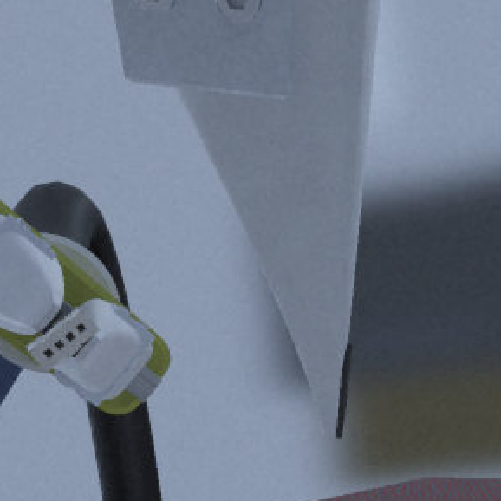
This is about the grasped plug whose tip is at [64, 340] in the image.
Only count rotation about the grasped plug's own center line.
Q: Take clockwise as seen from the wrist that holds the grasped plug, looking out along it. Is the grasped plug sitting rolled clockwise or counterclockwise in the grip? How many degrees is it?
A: Counterclockwise, 11 degrees
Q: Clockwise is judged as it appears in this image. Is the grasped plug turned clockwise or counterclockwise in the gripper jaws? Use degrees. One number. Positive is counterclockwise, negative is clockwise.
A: -11
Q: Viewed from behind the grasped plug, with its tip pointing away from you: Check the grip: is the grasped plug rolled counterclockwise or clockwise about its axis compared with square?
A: Counterclockwise
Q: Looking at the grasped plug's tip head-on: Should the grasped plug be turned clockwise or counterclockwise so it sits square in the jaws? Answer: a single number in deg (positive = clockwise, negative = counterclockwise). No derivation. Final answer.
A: -11
